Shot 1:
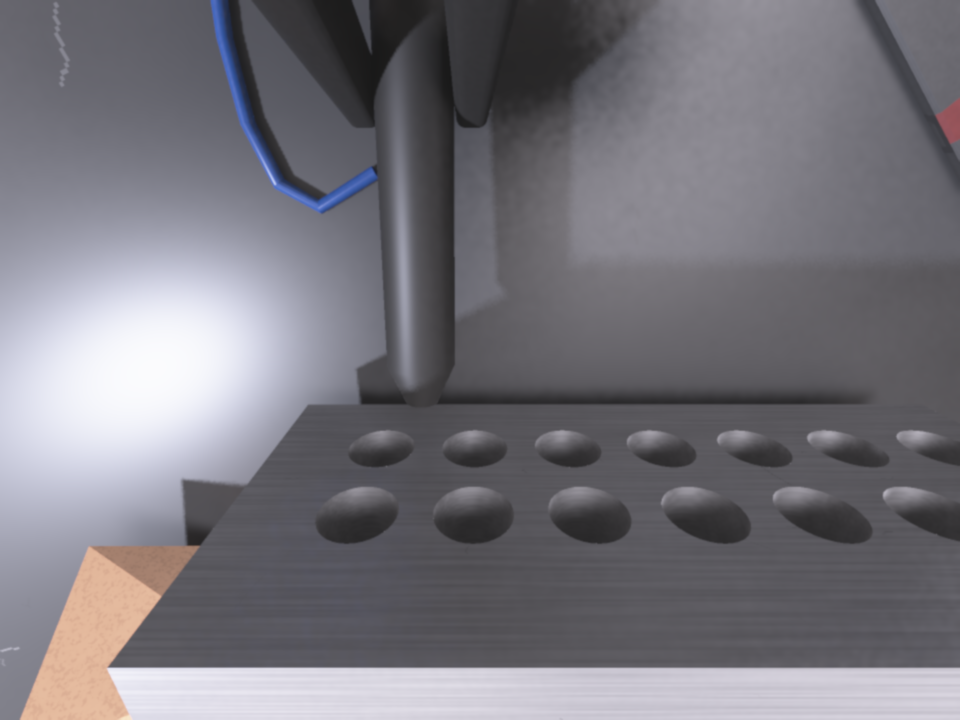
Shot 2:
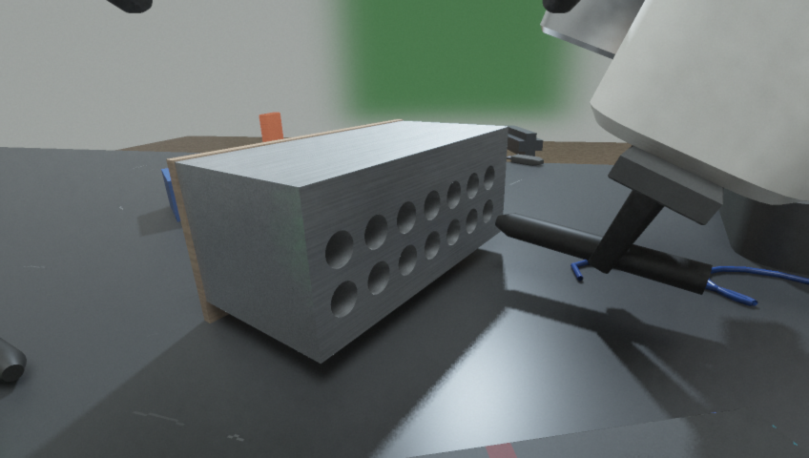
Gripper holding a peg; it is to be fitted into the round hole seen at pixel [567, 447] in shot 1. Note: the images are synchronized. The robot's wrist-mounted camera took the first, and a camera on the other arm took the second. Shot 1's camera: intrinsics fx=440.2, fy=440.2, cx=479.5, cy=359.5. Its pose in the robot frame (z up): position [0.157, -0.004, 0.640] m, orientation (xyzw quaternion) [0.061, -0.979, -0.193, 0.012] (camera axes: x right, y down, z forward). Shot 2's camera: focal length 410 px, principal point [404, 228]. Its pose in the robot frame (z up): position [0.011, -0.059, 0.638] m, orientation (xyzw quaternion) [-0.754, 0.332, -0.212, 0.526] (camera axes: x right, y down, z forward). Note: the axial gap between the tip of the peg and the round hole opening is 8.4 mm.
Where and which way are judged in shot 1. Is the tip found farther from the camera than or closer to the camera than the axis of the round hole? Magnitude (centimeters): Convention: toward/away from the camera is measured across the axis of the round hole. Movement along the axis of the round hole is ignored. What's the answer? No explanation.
0.00 cm
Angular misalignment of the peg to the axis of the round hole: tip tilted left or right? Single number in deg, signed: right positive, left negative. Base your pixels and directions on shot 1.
-0.7
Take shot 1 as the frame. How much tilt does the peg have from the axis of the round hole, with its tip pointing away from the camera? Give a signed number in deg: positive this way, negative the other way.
-4.7
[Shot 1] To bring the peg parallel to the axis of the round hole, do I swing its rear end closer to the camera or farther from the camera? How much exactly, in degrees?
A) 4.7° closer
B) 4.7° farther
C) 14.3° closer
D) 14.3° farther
A
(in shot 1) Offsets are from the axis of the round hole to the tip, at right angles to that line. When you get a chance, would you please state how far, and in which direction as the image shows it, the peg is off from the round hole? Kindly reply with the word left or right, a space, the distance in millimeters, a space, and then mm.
left 24.7 mm
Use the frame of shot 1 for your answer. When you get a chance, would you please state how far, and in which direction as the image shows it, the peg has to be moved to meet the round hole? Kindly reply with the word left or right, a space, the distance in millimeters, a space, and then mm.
right 24.7 mm
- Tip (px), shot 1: [422, 401]
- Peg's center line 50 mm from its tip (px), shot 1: [413, 51]
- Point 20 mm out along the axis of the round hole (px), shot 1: [577, 337]
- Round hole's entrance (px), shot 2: [453, 232]
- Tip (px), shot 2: [497, 220]
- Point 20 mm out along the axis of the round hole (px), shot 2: [498, 242]
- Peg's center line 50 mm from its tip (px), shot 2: [618, 255]
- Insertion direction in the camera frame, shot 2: [-0.80, -0.19, 0.56]
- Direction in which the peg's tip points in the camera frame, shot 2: [-0.79, -0.27, 0.55]
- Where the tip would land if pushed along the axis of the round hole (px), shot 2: [480, 217]
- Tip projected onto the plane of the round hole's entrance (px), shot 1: [424, 444]
